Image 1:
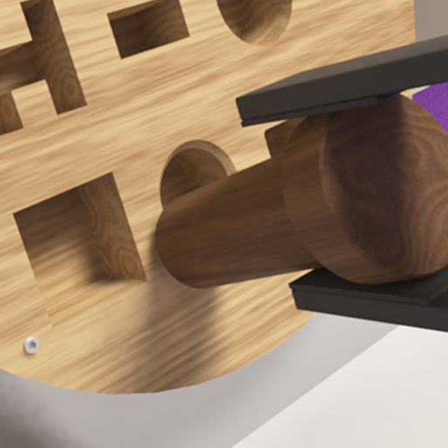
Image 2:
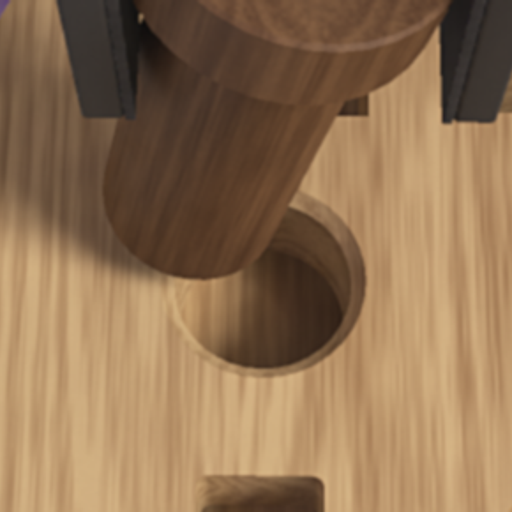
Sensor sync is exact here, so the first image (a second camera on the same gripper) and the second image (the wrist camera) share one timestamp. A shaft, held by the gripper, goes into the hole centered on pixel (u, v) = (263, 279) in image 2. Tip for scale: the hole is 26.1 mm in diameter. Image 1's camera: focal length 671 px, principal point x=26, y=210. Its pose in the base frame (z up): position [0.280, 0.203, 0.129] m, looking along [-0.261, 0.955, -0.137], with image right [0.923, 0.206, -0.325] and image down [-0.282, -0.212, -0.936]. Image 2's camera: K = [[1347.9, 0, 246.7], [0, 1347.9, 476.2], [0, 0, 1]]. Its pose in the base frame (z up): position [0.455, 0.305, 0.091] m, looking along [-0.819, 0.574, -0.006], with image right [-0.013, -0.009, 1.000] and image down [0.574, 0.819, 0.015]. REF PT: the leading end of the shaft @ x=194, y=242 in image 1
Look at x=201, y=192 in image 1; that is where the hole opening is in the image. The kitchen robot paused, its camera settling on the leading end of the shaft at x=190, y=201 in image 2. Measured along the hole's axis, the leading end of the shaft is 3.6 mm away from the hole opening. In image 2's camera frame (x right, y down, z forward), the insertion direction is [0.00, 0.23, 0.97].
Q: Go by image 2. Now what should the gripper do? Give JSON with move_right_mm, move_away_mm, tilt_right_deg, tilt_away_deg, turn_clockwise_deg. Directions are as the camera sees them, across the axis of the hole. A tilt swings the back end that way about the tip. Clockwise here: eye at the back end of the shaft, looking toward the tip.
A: {"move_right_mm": 10.1, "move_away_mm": -11.0, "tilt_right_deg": -13, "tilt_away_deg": -2, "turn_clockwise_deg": 0}
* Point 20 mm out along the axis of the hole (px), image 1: x=255, y=188
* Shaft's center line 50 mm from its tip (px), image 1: x=333, y=200
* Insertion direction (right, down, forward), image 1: [-0.46, 0.03, 0.89]
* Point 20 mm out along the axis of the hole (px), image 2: x=264, y=222
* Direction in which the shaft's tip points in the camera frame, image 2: [-0.22, 0.27, 0.94]
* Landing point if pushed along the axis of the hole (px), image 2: x=191, y=212
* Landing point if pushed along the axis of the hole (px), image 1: x=185, y=241

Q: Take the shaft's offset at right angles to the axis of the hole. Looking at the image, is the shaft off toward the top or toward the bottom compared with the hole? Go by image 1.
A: It's off toward the bottom of the image.
